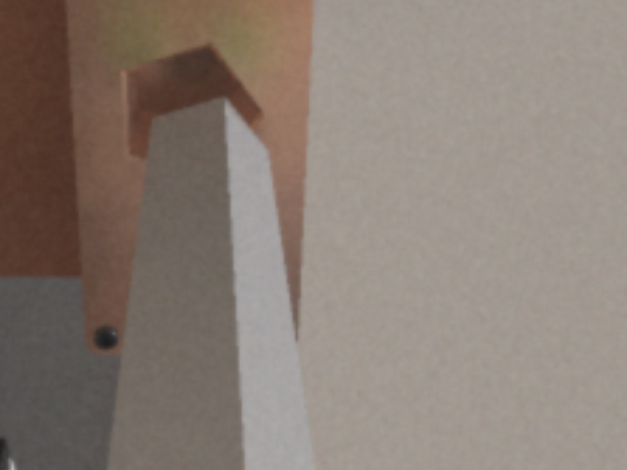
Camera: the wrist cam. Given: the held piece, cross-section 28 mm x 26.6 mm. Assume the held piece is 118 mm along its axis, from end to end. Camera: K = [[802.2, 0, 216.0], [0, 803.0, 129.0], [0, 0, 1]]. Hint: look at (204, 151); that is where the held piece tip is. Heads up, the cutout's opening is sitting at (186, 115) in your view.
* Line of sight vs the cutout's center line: 18°

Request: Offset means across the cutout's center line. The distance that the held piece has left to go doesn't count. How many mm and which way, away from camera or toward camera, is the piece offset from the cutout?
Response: 7.4 mm away from the camera.
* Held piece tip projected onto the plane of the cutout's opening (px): (204, 144)

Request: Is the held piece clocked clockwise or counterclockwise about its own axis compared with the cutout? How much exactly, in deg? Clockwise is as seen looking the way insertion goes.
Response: 0°
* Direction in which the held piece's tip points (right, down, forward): [-0.01, -0.46, 0.89]

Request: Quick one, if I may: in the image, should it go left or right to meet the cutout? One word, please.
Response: left

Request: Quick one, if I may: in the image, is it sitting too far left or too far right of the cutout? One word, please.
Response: right

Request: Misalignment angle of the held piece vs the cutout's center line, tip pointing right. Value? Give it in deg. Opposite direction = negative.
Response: 1
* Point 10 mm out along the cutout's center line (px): (186, 129)

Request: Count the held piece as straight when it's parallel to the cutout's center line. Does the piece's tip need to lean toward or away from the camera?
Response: It needs to lean away from the camera.
